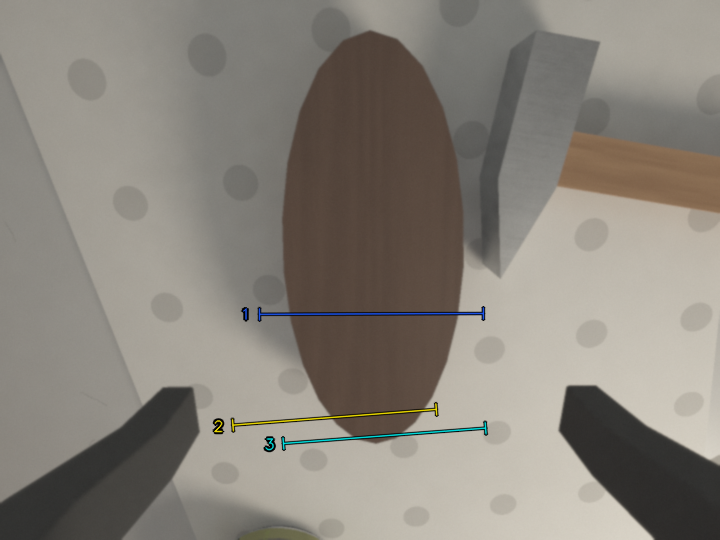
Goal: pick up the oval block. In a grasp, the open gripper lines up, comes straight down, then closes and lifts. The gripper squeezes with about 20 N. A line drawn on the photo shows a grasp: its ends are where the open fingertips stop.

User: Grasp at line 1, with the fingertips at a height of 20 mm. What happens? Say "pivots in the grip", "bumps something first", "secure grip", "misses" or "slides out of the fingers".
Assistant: secure grip

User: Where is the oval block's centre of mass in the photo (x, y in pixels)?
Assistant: (372, 261)
